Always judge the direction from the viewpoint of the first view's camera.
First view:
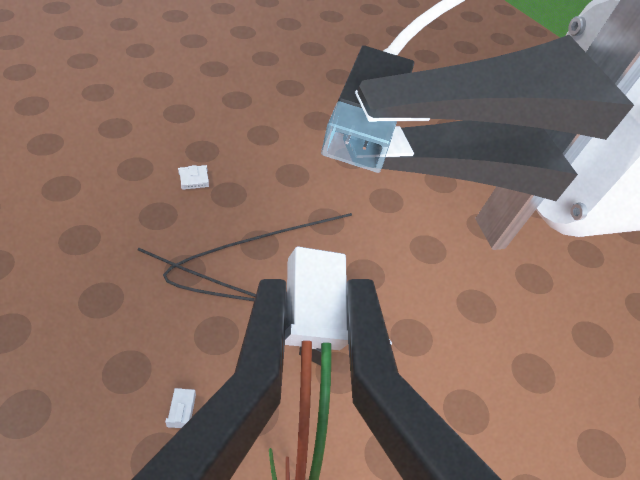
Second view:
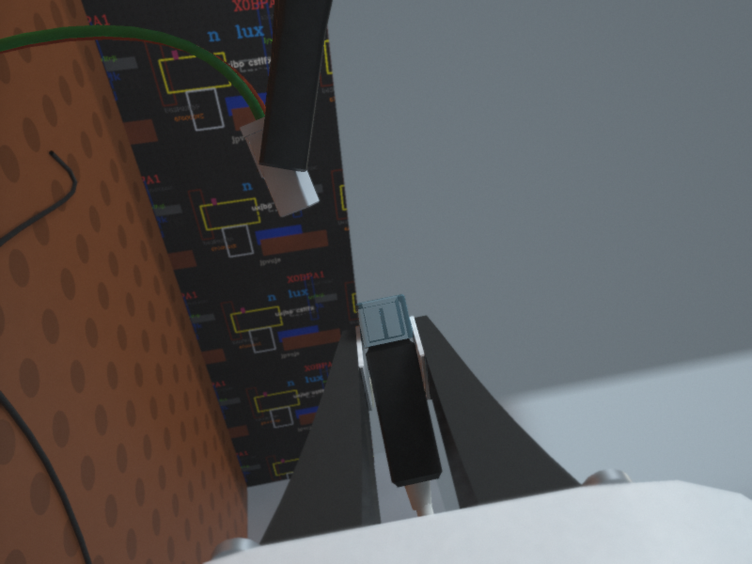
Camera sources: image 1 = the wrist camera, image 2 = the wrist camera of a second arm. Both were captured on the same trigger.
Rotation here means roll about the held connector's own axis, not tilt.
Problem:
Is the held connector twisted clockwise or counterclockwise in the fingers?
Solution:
Clockwise
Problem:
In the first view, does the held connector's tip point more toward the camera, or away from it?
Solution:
Away
